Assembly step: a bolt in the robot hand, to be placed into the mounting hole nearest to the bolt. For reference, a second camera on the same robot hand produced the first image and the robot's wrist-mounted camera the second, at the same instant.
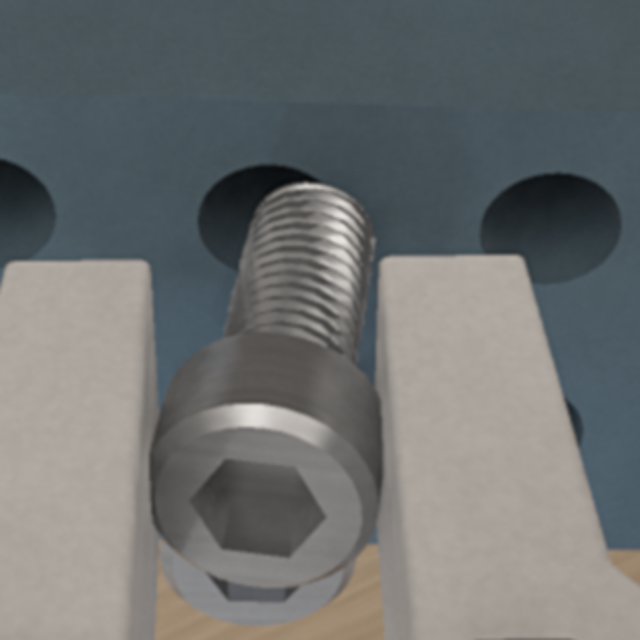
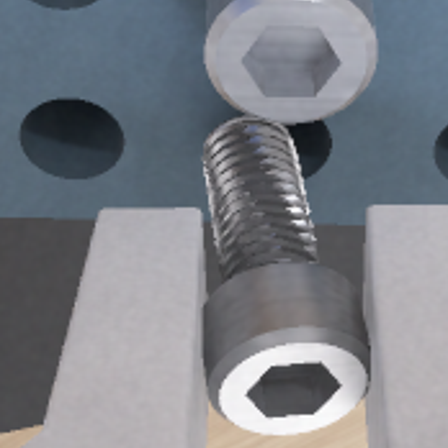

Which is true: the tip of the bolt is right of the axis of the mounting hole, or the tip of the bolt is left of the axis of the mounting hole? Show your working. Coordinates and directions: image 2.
Tip at [247, 146], mounting hole at [279, 144]
Gap along the axis ≈ 0.9 mm
Pushed straight in, it lands at [247, 141]
Its miss has a component of 32.4 px left
Scale that way ≈ 9.33 px/mm
Offset = 32.4 / 9.33 = 3.5 mm
Answer: Left
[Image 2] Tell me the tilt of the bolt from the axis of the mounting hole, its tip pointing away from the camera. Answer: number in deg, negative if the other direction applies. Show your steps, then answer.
If it were straight, the bolt would be seen about 39° from end-on
It's seen about 44° from end-on
Its rear end leans 44 - 39 = 5° farther from the camera, so its tip points closer to the camera
Answer: -5
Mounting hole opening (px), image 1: [268, 221]
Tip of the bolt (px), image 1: [312, 233]
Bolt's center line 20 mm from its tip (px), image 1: [281, 389]
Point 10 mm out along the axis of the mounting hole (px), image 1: [269, 303]
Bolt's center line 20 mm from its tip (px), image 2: [273, 286]
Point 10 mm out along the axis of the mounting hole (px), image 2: [280, 205]
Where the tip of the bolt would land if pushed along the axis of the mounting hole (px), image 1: [312, 226]
